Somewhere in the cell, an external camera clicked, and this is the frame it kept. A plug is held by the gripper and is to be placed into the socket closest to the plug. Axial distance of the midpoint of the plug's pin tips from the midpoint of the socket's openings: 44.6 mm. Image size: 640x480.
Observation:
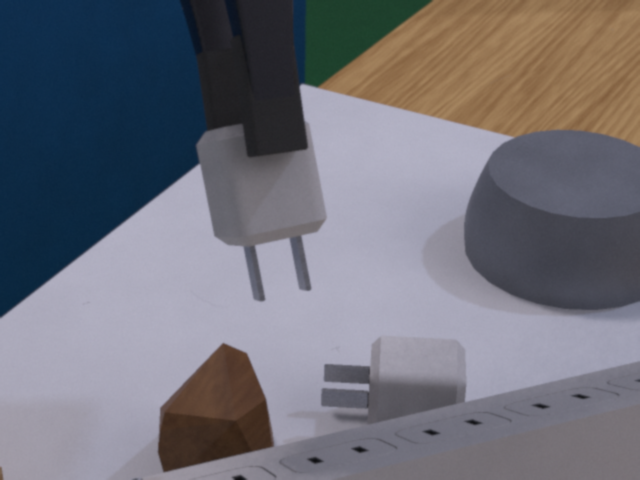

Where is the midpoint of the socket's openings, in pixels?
(337, 454)
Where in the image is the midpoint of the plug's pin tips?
(282, 295)
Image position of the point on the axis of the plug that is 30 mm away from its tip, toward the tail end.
(260, 182)
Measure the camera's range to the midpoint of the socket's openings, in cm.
36.3 cm
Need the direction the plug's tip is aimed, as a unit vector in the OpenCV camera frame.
[0.19, 0.98, 0.08]
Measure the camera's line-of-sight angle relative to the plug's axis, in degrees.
83°
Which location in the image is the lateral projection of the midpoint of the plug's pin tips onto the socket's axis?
(310, 289)
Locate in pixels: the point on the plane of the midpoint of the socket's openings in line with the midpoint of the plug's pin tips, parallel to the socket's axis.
(310, 461)
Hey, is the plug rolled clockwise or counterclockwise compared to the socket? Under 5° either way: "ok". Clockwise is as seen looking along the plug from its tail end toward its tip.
ok
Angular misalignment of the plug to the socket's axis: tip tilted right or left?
Right
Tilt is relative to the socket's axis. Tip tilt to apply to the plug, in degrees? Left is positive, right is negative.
+2°
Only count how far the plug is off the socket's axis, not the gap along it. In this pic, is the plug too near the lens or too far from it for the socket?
Too near
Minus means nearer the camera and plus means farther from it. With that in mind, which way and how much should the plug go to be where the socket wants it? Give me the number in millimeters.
+2.5 mm
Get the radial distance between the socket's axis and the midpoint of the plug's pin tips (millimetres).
7.9 mm
